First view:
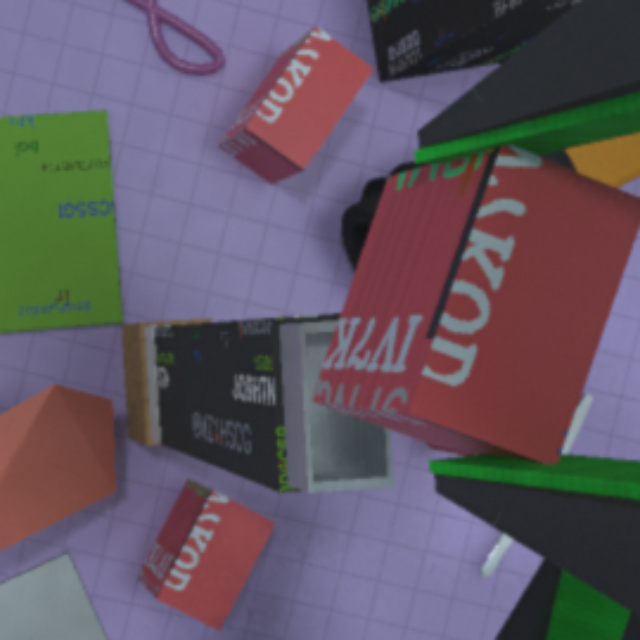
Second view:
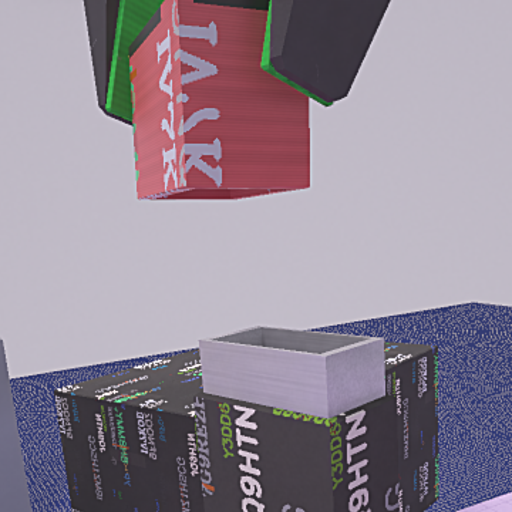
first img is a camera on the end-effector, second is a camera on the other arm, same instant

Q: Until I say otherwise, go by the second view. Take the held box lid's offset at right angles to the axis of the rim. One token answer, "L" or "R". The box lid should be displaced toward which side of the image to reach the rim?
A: R
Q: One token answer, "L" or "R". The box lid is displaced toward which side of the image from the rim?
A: L
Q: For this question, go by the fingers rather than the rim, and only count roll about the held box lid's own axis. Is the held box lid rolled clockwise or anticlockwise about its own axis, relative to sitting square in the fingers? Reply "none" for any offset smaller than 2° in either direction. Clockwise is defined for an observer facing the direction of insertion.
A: clockwise
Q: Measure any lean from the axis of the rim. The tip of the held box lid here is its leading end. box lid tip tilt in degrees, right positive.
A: -3
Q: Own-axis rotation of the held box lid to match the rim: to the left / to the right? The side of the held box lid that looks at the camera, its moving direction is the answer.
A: right
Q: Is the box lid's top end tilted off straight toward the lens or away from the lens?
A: Away from the lens, 2 degrees.
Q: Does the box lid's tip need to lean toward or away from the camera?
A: It needs to lean away from the camera.
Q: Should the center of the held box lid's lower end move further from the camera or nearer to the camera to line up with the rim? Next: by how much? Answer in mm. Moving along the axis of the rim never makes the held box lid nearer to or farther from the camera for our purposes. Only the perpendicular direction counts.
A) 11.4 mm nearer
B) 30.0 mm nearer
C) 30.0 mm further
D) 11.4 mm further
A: A
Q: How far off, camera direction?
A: 11.4 mm too far from the camera.
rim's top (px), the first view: [346, 405]
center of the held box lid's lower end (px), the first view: [410, 312]
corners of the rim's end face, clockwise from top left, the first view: [299, 323], [385, 317], [393, 486], [308, 492]
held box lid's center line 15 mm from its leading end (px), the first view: [467, 309]
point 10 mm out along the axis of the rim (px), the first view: [371, 408]
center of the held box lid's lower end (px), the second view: [215, 194]
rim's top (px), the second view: [287, 339]
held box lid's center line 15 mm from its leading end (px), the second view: [212, 108]
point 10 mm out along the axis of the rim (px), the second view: [283, 283]
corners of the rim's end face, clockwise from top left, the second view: [198, 339], [258, 325], [383, 338], [325, 356]
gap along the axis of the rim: 26.0 mm
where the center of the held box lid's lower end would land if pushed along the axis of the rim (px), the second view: [226, 332]
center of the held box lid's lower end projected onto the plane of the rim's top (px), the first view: [341, 317]
